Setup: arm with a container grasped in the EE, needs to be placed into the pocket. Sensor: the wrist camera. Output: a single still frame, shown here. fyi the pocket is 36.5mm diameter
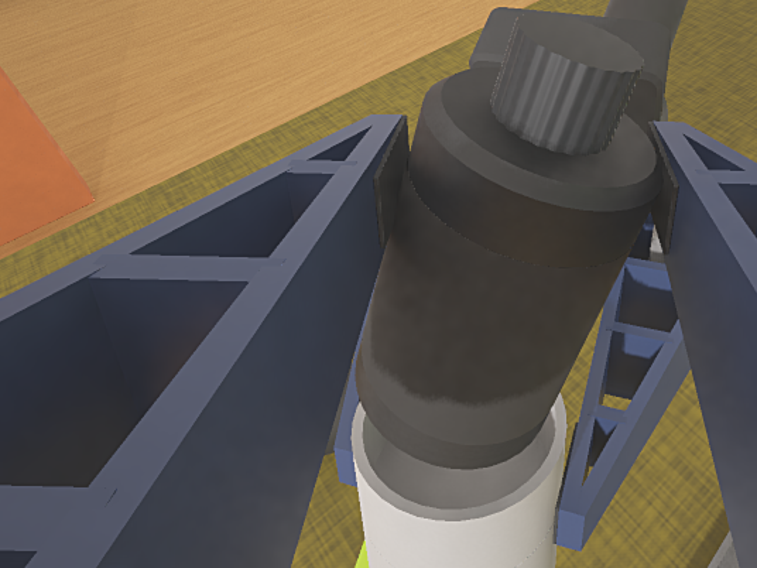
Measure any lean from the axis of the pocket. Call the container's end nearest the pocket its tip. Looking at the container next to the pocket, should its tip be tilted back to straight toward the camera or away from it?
Its tip should be tilted back toward the camera.

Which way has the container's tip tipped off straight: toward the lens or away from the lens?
Away from the lens, by 5°.

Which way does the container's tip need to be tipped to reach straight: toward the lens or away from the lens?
Toward the lens, by 5°.

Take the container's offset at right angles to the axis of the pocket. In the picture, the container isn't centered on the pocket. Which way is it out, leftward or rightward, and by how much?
Leftward, 1.3 mm

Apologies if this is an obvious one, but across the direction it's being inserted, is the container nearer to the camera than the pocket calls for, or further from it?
nearer

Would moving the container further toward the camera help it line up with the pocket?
No

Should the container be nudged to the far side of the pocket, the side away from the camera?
Yes

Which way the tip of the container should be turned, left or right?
It should be turned to the right.

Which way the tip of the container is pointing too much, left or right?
It points too much to the left.

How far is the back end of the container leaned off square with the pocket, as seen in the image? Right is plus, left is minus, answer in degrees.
15°
